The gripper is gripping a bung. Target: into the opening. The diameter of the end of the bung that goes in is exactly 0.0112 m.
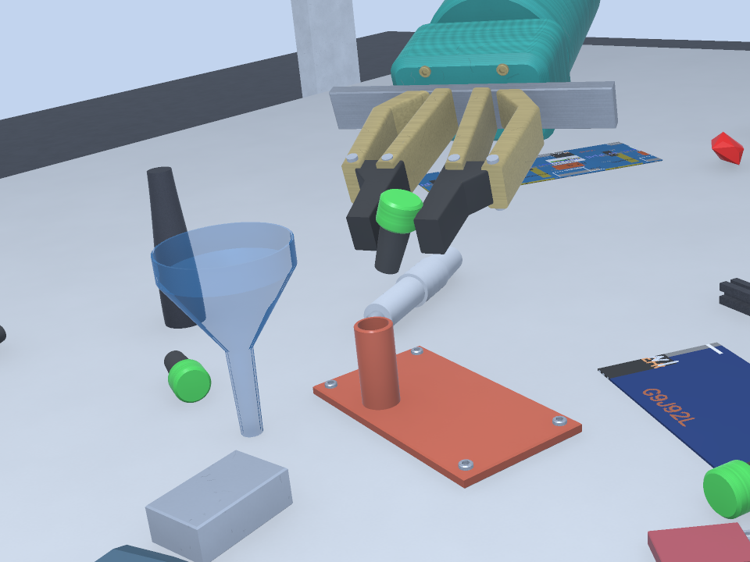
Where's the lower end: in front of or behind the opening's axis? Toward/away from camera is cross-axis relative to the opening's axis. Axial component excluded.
behind
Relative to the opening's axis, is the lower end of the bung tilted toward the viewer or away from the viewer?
away
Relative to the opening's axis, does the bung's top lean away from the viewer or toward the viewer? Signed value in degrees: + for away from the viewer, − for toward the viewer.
-10
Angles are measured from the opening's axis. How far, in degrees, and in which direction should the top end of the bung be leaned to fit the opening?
16° to the left
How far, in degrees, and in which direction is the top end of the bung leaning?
16° to the right
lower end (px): (386, 267)
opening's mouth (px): (373, 323)
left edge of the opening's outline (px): (357, 325)
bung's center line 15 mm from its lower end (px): (394, 232)
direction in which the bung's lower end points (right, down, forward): [-0.18, 0.85, 0.50]
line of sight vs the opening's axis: 67°
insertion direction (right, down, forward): [0.10, 0.93, 0.36]
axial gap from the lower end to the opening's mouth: 19.7 mm
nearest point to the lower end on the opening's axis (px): (368, 275)
